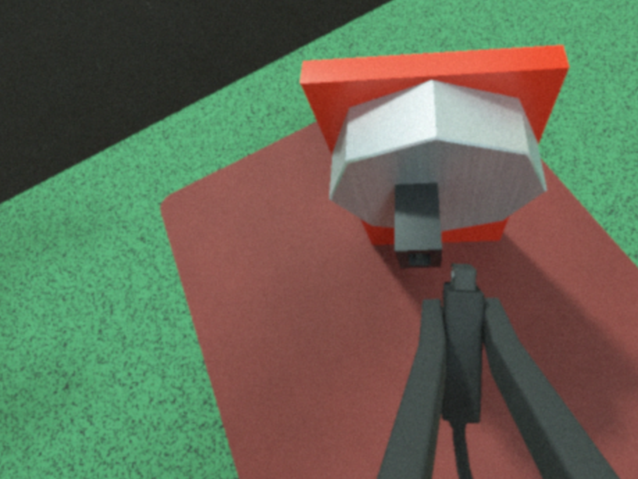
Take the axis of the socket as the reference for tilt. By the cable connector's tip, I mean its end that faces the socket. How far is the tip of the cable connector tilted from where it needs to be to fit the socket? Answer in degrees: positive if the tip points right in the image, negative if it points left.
+6°
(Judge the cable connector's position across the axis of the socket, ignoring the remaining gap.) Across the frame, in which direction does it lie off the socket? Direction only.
right
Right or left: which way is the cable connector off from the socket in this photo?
It's off to the right.
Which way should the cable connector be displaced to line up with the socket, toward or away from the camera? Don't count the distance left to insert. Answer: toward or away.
away
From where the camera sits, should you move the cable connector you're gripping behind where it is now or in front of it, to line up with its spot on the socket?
Behind
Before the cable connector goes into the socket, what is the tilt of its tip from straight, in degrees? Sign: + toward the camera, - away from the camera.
+22°
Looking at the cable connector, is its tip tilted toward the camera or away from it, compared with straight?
toward
